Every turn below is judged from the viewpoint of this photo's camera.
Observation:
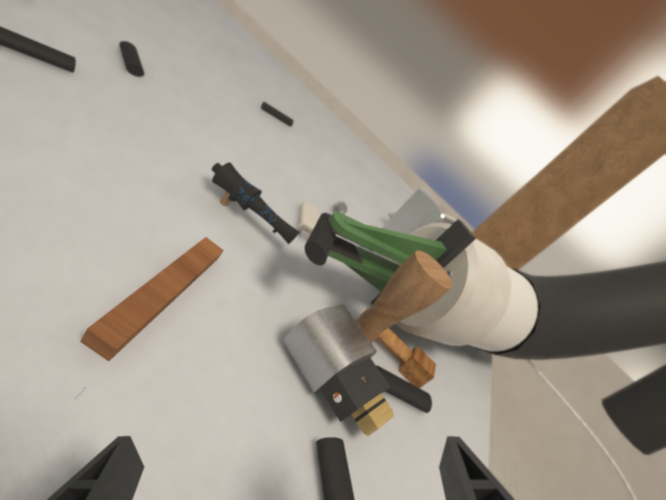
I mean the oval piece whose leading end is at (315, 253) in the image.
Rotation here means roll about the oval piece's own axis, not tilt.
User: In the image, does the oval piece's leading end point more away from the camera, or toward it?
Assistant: Toward
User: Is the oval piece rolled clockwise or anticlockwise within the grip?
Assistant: Clockwise
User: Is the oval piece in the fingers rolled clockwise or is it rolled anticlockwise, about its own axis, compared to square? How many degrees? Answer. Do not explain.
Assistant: Clockwise, 19.5°
